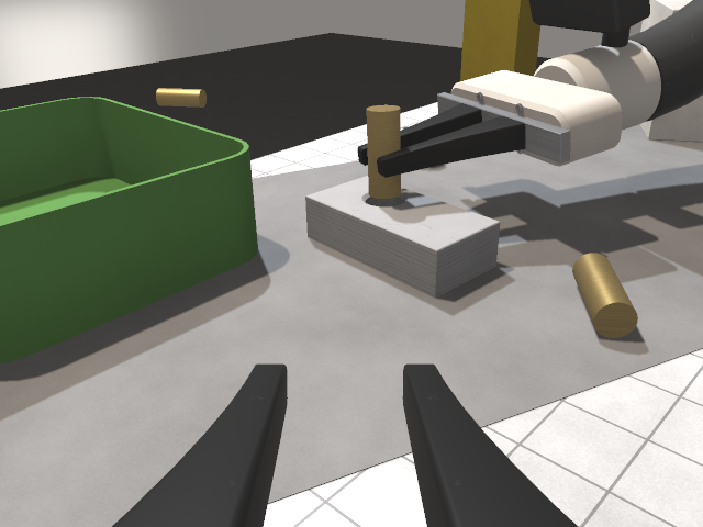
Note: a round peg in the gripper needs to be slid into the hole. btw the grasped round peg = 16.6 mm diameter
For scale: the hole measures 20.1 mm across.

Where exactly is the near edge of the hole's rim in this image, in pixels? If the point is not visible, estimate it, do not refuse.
[384, 205]
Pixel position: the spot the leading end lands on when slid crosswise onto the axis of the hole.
[384, 194]
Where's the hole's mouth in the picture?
[384, 198]
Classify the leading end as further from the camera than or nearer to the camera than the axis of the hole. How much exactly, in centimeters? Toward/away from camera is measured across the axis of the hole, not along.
Further, 0.2 cm
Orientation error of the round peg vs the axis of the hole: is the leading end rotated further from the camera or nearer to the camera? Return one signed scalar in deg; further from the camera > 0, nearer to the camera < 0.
-2.9
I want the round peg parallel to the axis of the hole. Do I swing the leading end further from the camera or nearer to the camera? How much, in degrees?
Further, 2.9°
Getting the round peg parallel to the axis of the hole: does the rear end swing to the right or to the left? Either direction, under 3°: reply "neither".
neither
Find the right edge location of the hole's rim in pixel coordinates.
[404, 198]
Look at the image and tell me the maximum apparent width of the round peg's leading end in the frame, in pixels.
32 px
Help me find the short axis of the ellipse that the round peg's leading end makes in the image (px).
10 px
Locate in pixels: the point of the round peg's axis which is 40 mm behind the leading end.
[383, 116]
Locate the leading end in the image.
[384, 193]
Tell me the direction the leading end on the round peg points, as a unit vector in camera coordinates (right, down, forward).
[0.04, 0.91, 0.41]
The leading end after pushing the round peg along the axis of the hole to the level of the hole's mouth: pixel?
[384, 196]
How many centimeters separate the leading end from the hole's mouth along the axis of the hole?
0.2 cm
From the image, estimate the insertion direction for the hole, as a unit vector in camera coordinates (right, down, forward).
[0.02, 0.89, 0.45]
